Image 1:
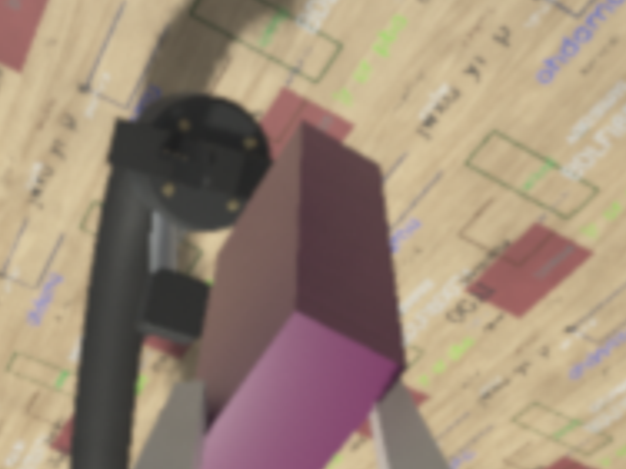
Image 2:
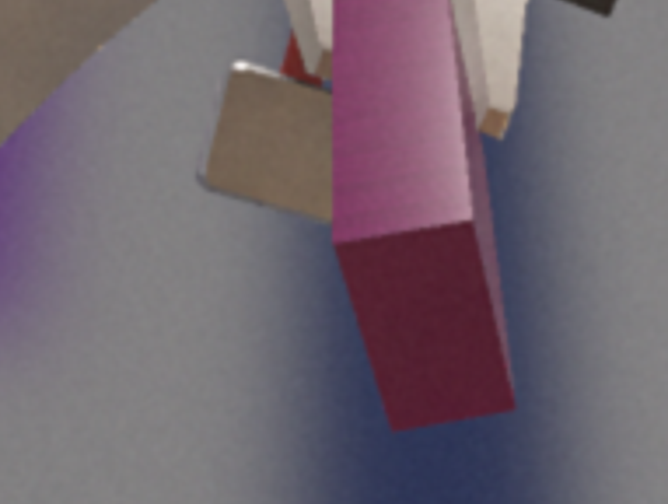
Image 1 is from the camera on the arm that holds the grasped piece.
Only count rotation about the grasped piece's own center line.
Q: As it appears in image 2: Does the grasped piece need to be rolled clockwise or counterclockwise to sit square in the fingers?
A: Clockwise
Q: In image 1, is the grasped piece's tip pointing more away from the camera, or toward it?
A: Away
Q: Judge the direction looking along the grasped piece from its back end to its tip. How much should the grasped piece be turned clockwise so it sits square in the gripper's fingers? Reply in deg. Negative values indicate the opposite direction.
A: -32
